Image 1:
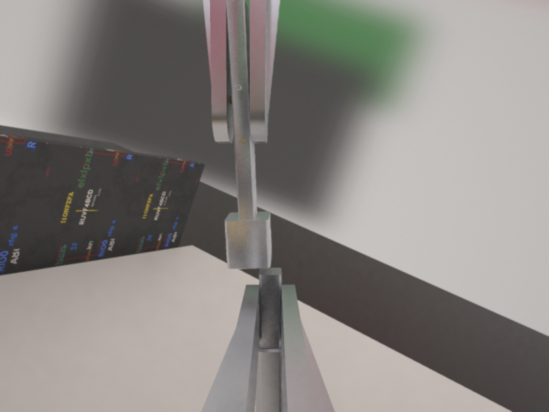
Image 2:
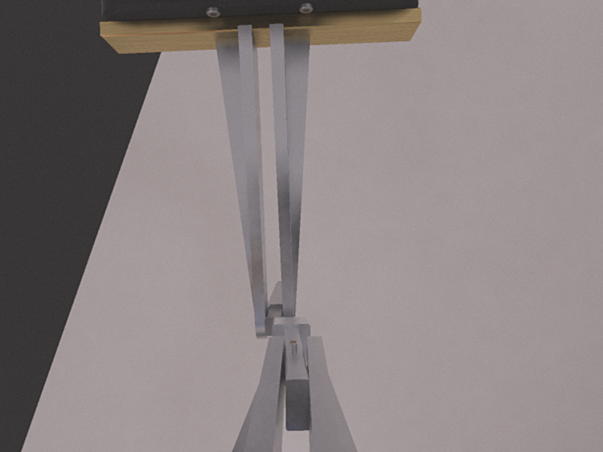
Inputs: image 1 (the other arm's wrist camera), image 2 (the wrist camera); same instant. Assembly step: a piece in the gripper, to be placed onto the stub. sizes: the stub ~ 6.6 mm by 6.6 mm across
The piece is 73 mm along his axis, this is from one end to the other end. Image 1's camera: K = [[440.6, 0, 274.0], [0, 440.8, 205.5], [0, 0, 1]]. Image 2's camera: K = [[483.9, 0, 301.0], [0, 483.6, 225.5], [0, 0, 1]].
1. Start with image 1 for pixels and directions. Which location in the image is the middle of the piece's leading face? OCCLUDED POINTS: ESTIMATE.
(250, 262)

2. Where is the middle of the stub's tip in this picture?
(270, 271)

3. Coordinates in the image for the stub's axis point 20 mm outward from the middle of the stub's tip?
(270, 205)

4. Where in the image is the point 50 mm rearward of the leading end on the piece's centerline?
(241, 92)

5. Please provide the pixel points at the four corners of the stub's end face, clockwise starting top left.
(259, 267), (281, 267), (281, 274), (258, 274)

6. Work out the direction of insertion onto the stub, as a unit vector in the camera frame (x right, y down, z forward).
[0.00, 0.99, 0.17]

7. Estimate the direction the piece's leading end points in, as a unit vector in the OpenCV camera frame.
[0.04, 0.98, 0.18]

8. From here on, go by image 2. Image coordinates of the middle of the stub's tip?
(273, 326)

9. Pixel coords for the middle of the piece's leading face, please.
(290, 334)

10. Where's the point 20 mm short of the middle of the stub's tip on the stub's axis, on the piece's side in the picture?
(270, 339)

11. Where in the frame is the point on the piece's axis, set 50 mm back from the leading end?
(294, 373)

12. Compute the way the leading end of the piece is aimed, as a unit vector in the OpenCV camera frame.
[-0.04, 0.02, 1.00]

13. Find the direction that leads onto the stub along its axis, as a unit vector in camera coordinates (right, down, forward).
[-0.01, 0.01, 1.00]

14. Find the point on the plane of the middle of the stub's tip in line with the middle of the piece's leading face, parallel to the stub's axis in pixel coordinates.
(290, 333)

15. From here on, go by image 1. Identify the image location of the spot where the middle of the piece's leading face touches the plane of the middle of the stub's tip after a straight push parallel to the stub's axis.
(250, 268)

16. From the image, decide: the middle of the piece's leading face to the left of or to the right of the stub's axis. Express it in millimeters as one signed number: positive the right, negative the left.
-5.9

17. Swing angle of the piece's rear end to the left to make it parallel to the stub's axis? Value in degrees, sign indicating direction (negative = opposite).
-2.2

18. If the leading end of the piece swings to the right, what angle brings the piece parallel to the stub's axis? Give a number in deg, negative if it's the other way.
-2.2

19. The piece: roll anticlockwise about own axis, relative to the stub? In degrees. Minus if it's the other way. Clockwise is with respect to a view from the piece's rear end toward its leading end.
-2.0

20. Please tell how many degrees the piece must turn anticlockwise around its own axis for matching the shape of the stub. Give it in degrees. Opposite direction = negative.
2.0

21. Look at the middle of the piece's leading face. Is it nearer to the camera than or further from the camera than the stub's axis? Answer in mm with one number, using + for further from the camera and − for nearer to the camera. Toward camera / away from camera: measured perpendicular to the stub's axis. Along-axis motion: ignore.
2.9

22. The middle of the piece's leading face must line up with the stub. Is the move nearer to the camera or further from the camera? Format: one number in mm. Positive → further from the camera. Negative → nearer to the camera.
-2.9

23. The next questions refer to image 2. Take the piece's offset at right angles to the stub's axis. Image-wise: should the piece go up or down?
Up

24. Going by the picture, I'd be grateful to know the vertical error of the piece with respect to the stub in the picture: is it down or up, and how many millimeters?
Down, 2.5 mm

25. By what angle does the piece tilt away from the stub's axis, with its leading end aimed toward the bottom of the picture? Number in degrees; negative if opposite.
0.9
